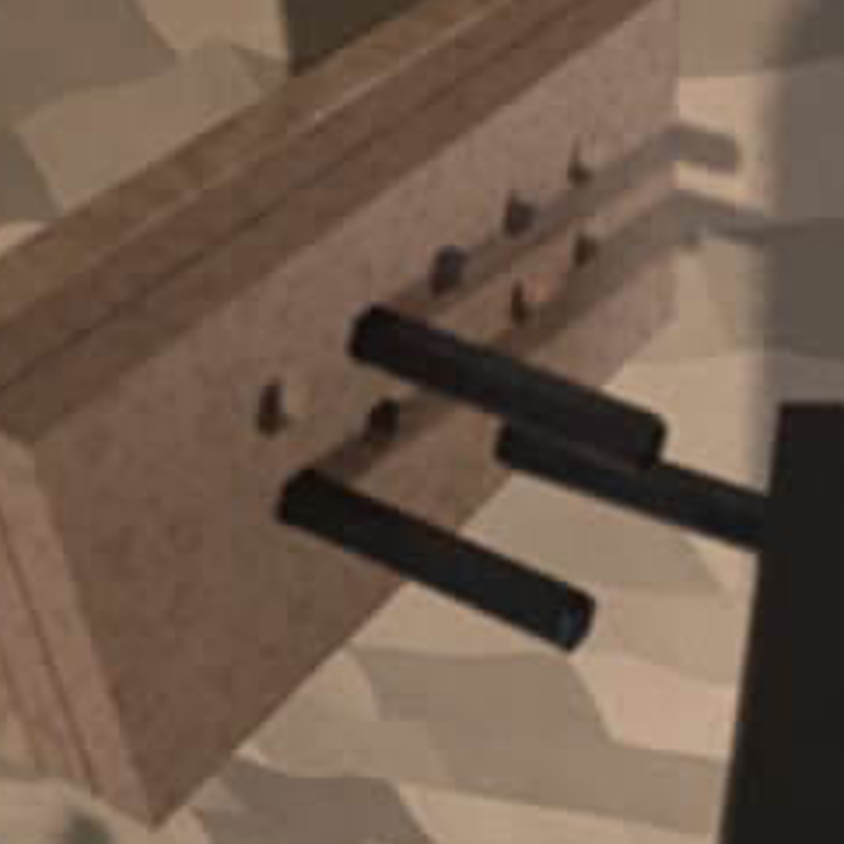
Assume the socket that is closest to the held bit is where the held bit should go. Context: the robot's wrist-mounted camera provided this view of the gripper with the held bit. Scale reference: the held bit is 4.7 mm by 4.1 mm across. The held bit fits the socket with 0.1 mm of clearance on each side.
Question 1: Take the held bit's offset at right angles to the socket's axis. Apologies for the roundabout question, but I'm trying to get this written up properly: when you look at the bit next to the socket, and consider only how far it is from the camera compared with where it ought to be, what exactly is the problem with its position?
It's too far from the camera
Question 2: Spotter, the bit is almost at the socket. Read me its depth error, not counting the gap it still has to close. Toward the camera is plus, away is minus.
-1.2 mm
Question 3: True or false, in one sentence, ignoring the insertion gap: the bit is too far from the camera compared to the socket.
True, it is too far from the camera.
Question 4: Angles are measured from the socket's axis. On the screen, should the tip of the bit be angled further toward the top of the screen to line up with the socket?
Yes
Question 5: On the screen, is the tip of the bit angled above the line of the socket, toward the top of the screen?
No
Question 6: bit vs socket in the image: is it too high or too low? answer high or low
high
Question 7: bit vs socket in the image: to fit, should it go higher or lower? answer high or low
low
